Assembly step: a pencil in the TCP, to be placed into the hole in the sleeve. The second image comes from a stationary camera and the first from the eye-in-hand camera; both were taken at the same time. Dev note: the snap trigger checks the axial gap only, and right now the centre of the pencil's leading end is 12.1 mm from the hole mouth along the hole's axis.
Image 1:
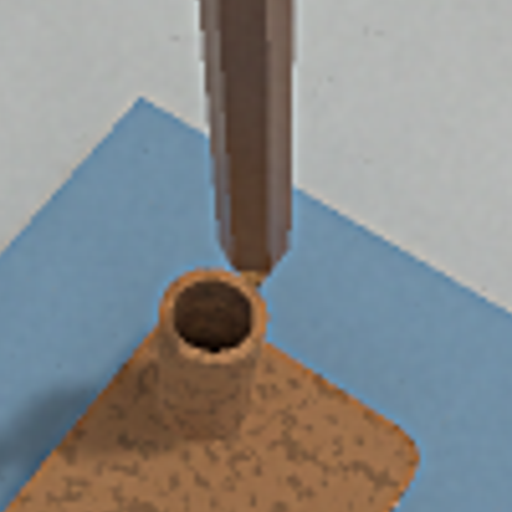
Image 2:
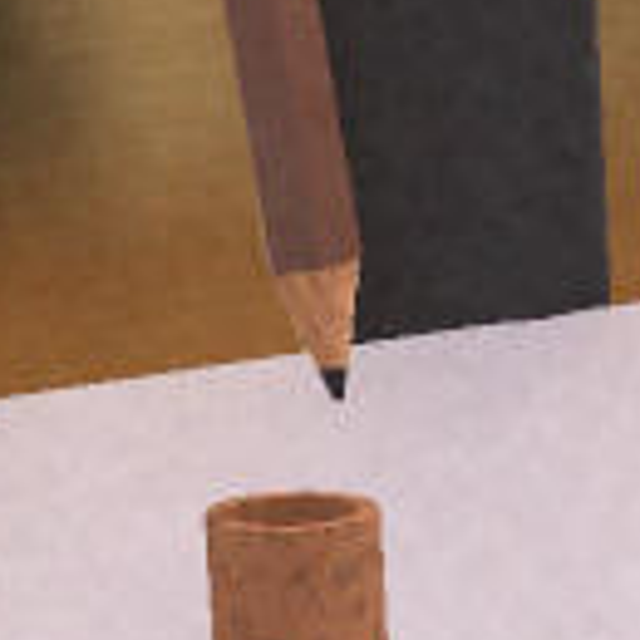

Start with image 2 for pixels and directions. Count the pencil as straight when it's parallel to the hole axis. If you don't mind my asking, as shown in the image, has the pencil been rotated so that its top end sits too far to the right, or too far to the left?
Its top end sits 6° too far to the left.
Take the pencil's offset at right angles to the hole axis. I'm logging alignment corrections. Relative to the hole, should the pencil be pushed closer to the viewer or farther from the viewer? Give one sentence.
It should be pushed farther from the viewer.
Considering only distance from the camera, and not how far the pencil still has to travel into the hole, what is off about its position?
It is too close to the camera
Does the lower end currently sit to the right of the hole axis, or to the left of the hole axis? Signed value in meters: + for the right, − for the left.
0.0055
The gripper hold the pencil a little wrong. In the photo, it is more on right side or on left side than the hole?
Right side
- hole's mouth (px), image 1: (212, 315)
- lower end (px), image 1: (255, 286)
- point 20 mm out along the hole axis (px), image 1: (221, 258)
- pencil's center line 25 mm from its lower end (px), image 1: (252, 212)
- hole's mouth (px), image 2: (291, 510)
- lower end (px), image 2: (338, 399)
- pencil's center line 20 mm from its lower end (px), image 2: (305, 211)
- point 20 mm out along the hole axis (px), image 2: (280, 323)
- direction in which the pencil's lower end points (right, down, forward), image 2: [0.19, 0.98, 0.10]
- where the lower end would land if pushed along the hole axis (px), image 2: (345, 513)
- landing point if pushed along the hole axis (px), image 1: (248, 319)
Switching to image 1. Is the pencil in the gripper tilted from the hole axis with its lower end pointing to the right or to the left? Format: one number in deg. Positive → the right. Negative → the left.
6
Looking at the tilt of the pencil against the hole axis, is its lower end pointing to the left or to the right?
right
